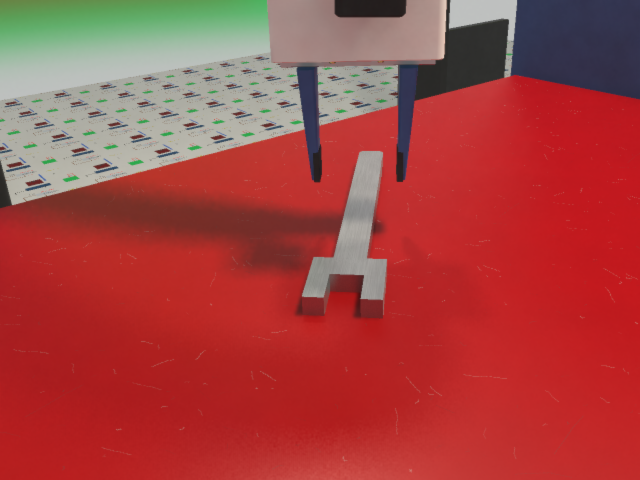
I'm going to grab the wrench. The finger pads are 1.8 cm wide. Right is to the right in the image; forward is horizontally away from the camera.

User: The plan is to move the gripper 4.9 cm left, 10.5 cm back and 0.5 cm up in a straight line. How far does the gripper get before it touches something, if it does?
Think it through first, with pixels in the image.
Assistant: Path of the gripper's tip: [358, 177] to [290, 232]
Height above the table: 4.5 cm to 5.0 cm
Nothing is in the way.
Answer: All the way
